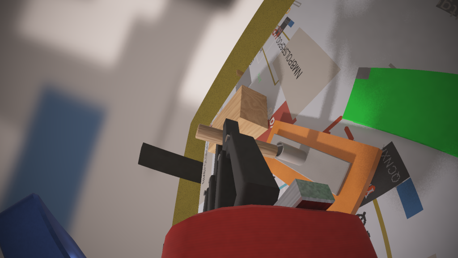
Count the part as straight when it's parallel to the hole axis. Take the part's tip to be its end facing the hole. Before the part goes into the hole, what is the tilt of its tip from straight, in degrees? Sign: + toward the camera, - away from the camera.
+9°
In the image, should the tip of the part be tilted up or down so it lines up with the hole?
down
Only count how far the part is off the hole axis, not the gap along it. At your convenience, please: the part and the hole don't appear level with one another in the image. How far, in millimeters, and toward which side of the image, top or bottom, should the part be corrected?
Toward the top, 3 mm
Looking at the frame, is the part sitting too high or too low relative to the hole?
Too low
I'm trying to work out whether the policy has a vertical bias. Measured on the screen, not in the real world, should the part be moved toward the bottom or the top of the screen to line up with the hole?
Top
